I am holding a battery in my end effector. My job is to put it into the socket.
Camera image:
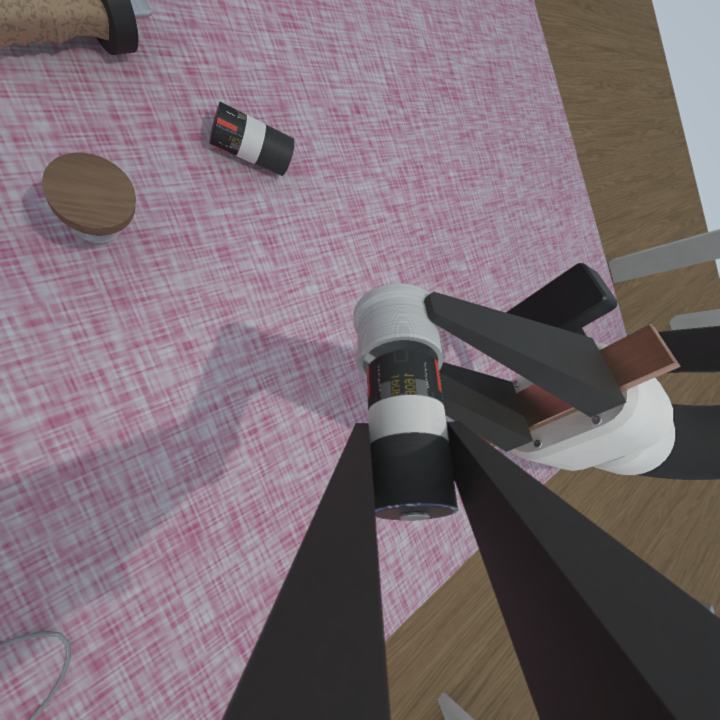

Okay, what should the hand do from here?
Swing the battery's tail end 6° toward the viewer, pivoting on its tip. Move the battery 2.6 mm away from the viewer. Then push it straight in.
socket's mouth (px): (400, 364)
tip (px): (402, 368)
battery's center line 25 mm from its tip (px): (407, 433)
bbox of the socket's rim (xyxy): [362, 340, 438, 385]
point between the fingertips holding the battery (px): (406, 436)
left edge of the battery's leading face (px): (367, 371)
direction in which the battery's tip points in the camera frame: [-0.02, -0.85, 0.53]
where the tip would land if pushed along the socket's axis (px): (401, 360)
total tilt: 6°
